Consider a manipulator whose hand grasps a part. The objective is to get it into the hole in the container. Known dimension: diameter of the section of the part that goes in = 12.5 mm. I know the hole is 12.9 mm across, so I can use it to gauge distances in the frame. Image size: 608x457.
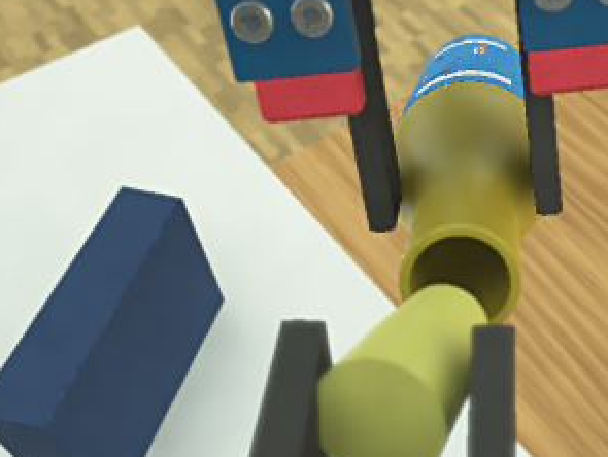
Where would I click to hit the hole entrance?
(460, 283)
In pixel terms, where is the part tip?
(445, 325)
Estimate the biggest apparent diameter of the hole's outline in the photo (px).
102
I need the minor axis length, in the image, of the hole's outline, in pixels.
94
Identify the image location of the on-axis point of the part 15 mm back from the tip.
(403, 385)
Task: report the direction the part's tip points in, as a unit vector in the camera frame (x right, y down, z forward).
[0.21, -0.30, 0.93]
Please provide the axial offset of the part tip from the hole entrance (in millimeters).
9
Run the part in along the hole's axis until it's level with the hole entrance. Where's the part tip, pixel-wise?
(449, 294)
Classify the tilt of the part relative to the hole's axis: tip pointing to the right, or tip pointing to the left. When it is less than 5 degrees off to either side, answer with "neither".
right
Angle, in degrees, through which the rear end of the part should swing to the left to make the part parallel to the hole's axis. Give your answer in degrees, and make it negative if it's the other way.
-13.4
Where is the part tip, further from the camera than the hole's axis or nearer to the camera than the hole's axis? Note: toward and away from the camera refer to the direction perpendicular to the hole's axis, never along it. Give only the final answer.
further
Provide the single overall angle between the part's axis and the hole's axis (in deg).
13.4
